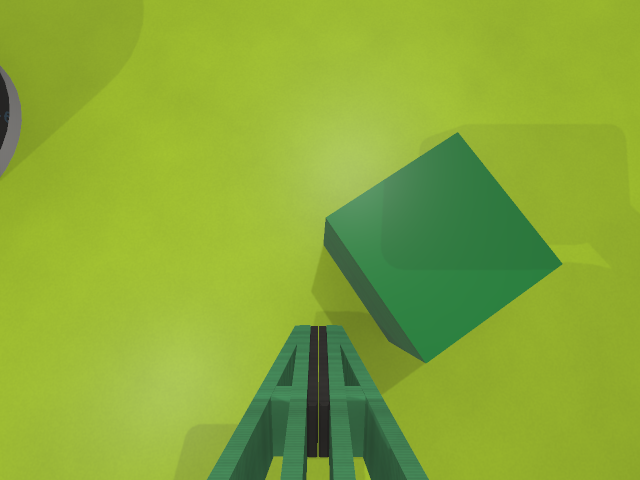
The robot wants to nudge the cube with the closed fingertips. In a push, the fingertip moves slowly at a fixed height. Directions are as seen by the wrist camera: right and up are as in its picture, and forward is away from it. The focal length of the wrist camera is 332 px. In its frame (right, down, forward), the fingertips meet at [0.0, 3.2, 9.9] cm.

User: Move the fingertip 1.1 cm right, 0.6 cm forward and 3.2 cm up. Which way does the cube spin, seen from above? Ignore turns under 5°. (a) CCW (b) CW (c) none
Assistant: b

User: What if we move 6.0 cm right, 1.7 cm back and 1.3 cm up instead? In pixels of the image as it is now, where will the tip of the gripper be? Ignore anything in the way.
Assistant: [561, 314]
